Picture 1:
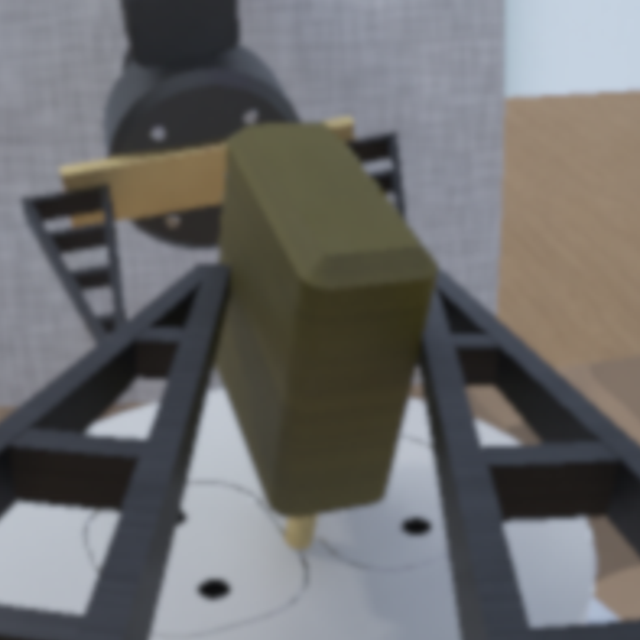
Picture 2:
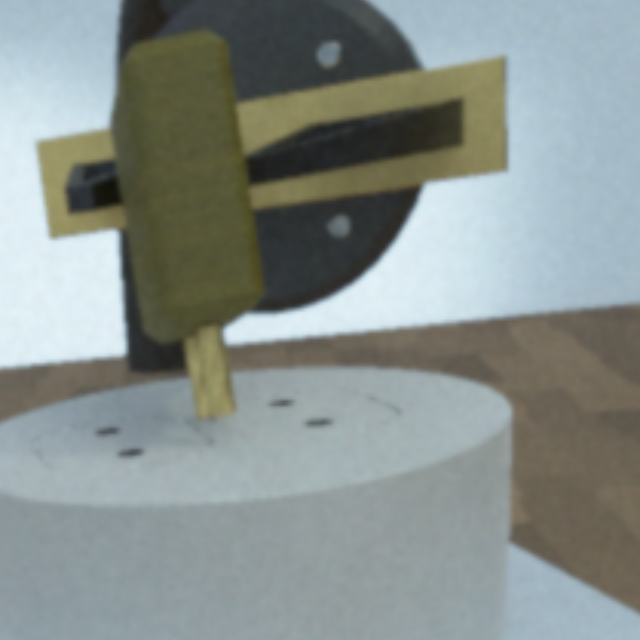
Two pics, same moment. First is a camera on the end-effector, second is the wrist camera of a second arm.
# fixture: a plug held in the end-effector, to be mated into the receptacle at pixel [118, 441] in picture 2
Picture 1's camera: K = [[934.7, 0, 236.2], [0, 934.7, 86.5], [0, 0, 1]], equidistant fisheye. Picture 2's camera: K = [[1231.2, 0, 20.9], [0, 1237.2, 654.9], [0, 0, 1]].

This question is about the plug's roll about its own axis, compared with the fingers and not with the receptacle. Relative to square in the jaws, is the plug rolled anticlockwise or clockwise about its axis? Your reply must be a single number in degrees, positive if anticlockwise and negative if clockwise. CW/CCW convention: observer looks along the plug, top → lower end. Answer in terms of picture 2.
19
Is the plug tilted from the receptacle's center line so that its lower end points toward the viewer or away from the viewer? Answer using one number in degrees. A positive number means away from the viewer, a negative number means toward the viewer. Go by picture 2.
-12
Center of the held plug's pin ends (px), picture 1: (280, 497)
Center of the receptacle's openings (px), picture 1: (386, 495)
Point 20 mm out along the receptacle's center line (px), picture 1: (389, 391)
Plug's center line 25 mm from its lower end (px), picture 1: (298, 379)
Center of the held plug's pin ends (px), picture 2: (216, 417)
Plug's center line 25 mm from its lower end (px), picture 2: (192, 269)
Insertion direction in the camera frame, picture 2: [0.13, 0.92, 0.38]
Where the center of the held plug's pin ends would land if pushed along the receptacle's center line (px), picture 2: (217, 431)
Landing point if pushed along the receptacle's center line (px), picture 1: (280, 510)
